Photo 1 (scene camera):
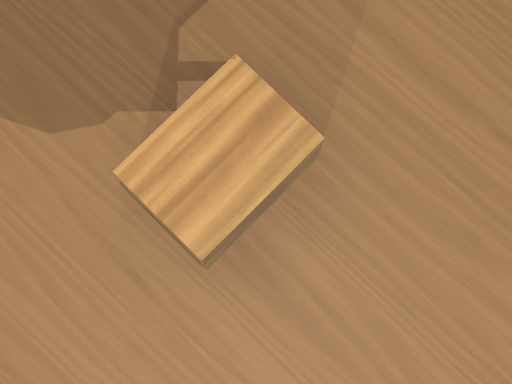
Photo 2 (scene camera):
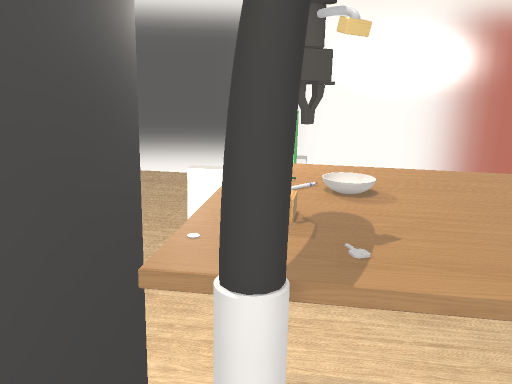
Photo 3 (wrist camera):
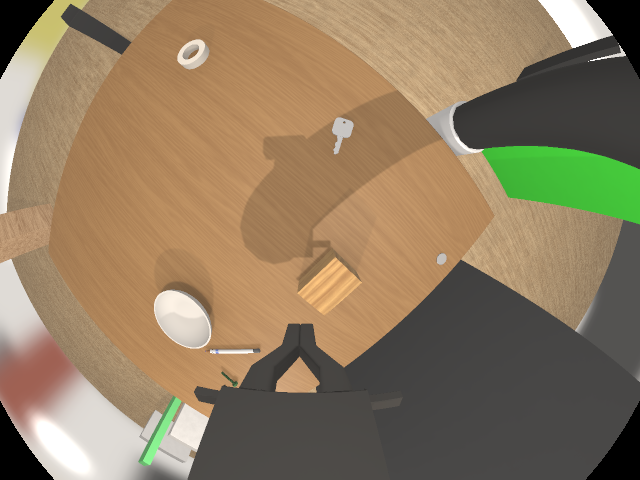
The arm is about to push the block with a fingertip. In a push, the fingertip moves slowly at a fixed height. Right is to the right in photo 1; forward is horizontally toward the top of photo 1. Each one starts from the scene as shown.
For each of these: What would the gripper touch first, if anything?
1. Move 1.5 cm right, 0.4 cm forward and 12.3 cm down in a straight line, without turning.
Nothing
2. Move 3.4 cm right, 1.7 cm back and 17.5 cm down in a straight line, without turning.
The block
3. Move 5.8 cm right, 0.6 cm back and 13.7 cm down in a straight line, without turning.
The block
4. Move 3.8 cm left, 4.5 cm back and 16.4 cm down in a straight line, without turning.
Nothing
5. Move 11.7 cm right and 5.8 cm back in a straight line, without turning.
Nothing
